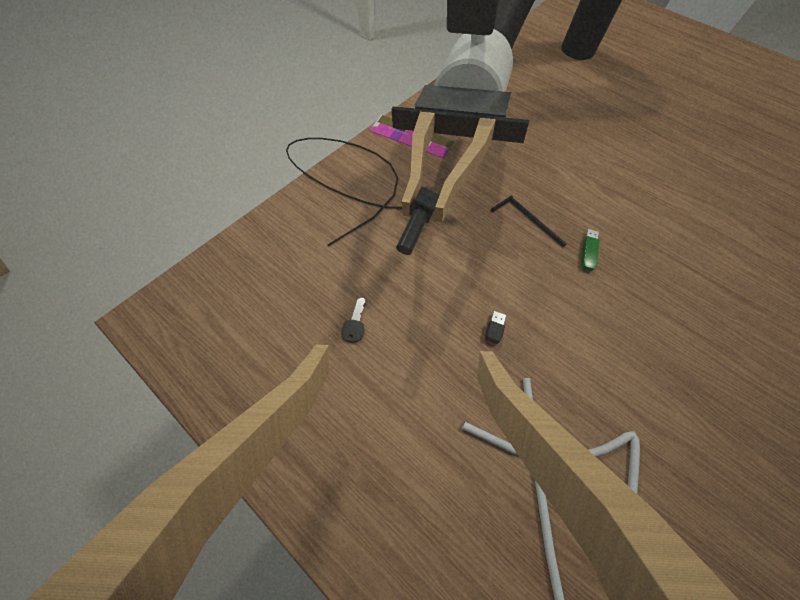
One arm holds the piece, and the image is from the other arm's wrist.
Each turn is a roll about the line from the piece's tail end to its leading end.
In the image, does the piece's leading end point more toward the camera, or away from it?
toward
